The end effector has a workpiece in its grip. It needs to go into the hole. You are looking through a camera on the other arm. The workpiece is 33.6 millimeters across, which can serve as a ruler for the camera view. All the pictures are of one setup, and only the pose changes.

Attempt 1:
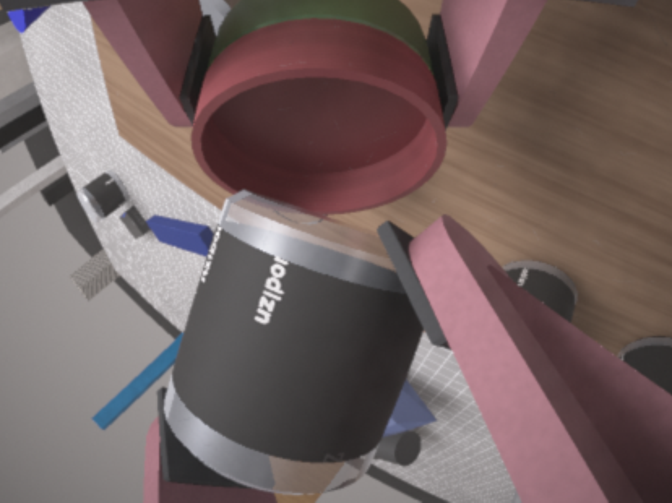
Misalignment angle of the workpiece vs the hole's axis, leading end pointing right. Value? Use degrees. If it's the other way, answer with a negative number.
18

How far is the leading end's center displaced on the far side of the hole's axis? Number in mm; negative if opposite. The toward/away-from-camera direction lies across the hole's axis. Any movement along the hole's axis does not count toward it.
-2.8

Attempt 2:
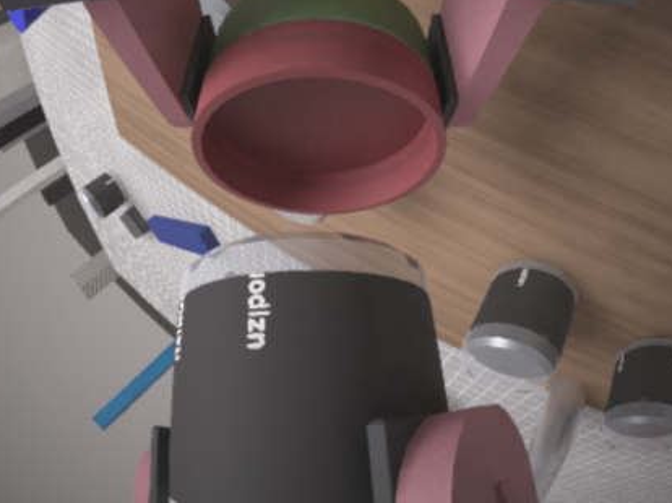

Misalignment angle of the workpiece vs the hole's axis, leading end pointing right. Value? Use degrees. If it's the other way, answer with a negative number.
-3

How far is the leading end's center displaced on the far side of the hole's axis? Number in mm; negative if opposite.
-2.1

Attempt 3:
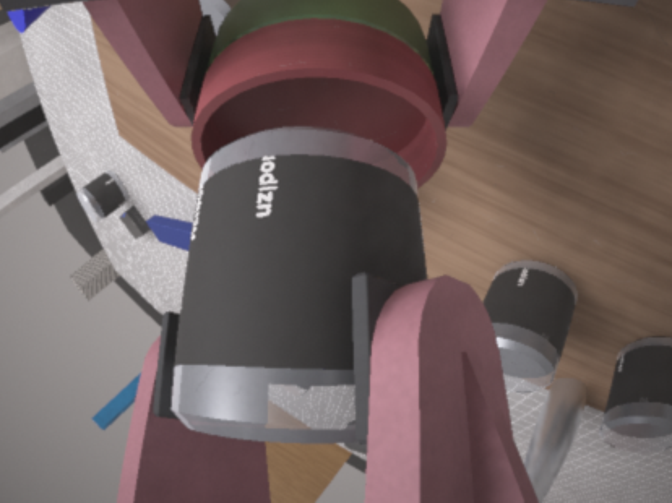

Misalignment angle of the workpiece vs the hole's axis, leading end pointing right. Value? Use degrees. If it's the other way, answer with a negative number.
0

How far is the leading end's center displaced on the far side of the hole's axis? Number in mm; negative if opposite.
-1.9
